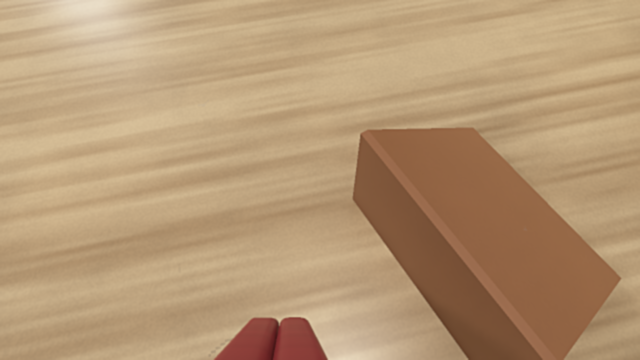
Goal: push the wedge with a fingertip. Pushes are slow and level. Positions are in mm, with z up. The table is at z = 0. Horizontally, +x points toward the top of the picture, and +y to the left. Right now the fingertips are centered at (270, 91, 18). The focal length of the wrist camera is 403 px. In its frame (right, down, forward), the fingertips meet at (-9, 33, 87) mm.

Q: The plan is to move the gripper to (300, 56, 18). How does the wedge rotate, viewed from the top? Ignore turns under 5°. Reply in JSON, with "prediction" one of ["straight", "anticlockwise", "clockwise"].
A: {"prediction": "clockwise"}
